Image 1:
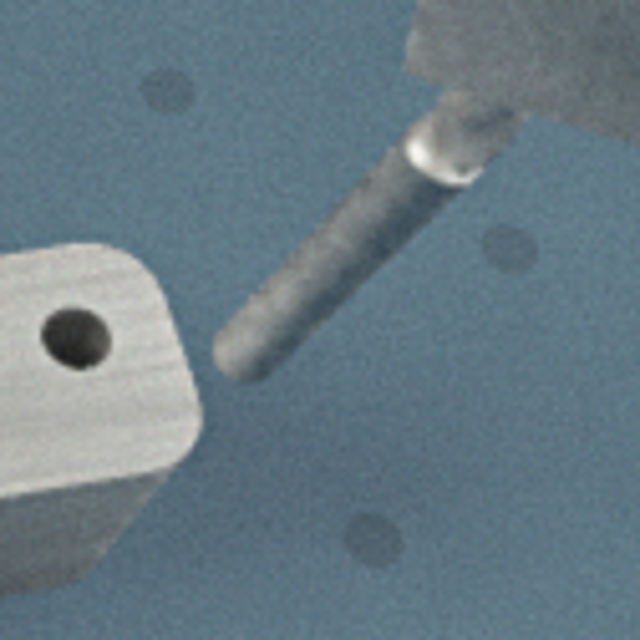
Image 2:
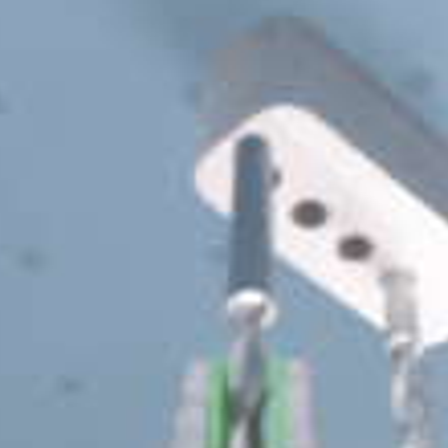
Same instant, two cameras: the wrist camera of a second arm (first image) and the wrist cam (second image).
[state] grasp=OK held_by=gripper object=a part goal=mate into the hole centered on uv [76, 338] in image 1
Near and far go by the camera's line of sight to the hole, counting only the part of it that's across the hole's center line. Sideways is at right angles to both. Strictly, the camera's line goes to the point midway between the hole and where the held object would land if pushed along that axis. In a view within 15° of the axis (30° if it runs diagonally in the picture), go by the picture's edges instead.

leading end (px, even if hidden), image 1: (242, 355)
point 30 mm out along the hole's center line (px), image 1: (191, 158)
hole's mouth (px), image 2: (261, 177)
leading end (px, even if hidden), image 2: (253, 147)
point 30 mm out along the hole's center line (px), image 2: (257, 314)
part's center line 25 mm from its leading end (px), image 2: (251, 257)
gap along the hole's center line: 9 mm
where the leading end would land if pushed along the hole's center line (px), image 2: (254, 111)
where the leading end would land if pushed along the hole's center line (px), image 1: (206, 401)
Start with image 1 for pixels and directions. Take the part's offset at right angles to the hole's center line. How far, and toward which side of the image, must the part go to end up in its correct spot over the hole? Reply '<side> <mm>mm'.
left 13mm
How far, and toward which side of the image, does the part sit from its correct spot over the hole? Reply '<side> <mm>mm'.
right 13mm
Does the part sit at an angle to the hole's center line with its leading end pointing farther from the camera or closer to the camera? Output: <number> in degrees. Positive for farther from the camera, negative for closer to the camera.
1
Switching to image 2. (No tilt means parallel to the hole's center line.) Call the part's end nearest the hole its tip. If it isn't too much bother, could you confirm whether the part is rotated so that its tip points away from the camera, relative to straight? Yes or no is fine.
Yes
